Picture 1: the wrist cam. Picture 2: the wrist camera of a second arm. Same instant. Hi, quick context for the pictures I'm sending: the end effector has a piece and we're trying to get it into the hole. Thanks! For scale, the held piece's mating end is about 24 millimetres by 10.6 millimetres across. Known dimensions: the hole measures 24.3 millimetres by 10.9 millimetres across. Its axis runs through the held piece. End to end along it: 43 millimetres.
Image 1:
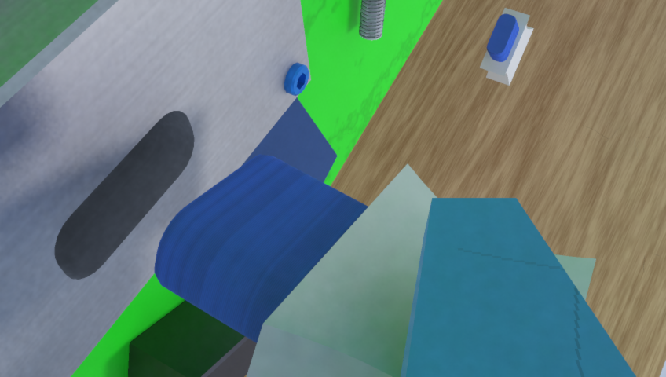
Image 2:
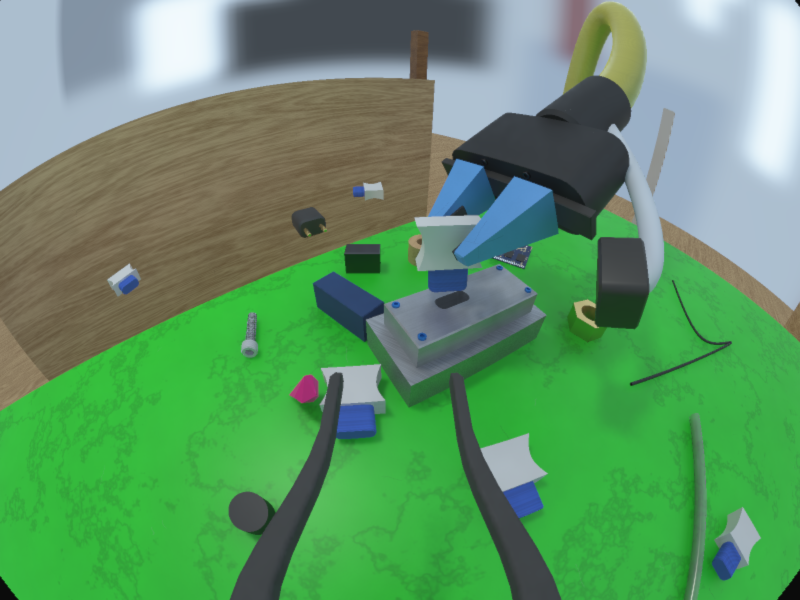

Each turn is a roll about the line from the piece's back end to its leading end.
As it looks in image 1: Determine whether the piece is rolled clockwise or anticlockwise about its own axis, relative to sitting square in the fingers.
Clockwise

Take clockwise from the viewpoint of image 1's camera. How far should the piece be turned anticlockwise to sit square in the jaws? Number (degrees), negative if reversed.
27

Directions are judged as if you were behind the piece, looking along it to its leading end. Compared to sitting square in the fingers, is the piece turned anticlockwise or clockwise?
Clockwise

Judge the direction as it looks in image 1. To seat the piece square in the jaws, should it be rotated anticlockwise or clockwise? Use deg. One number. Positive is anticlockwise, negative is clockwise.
27
